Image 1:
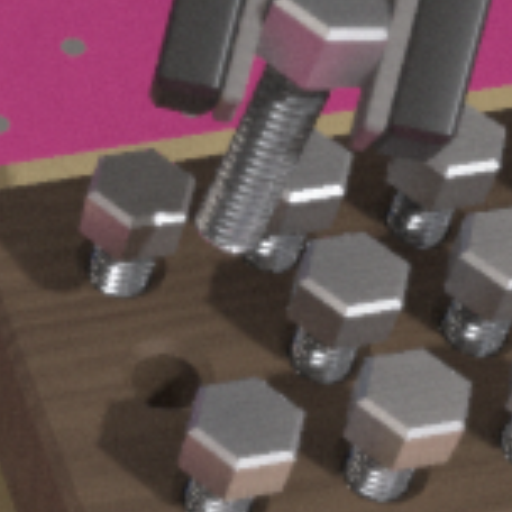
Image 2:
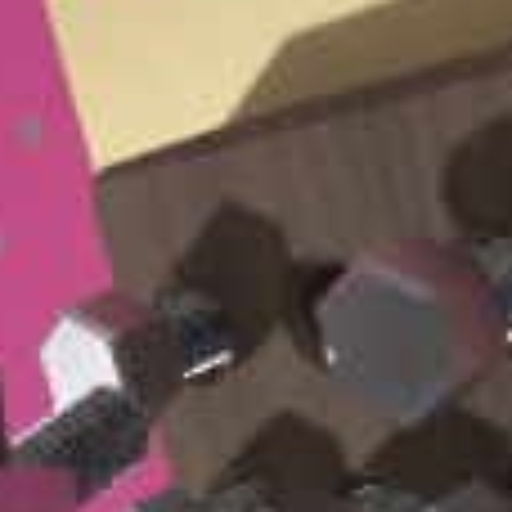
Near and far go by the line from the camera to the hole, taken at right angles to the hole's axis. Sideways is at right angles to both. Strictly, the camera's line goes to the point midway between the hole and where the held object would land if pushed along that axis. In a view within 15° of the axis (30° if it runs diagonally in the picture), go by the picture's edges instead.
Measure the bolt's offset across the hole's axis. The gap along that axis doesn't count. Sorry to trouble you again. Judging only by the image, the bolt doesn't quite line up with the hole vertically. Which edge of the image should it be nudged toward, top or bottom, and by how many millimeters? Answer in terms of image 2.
Top, 1 mm

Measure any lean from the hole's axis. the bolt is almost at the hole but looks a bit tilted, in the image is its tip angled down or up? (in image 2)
its tip is angled up.
